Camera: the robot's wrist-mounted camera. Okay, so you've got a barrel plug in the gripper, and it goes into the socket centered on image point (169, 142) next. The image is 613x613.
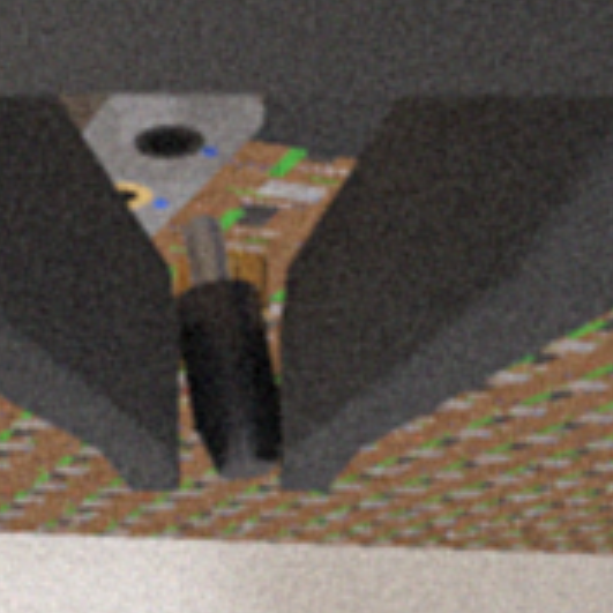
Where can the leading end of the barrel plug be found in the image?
(201, 222)
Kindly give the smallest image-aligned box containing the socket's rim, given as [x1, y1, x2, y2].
[145, 130, 192, 153]
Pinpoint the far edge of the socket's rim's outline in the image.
(169, 153)
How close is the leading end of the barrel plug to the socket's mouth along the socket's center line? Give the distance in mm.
8.5 mm
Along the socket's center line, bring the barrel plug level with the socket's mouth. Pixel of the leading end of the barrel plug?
(199, 162)
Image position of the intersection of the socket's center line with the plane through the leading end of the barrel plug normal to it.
(171, 204)
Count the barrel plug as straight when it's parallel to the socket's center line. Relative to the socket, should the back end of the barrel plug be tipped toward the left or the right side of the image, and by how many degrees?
Toward the left side, 8 degrees
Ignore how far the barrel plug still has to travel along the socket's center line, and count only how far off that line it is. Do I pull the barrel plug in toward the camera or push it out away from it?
Pull it in toward the camera, 5.8 mm.
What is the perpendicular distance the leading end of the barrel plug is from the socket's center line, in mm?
7.0
